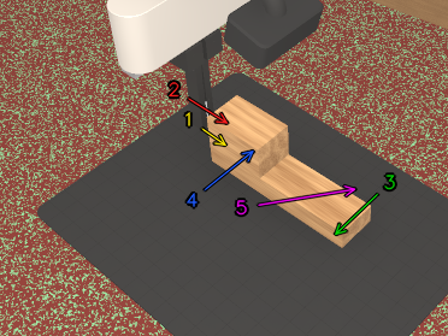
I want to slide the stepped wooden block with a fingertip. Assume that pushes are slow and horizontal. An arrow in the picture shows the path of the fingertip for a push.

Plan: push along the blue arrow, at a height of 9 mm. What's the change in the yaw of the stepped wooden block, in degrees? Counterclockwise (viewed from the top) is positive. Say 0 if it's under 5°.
-22
